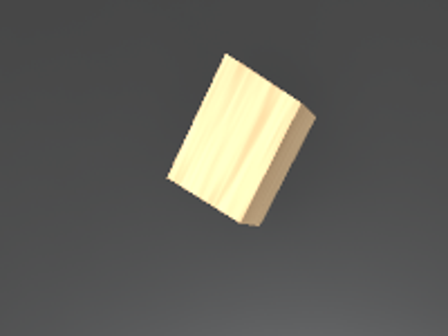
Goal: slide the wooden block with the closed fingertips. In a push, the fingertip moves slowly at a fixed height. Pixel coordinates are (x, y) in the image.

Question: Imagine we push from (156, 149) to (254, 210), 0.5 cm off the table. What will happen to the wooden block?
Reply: It slides, and turns counterclockwise by about 60° (seen from above).
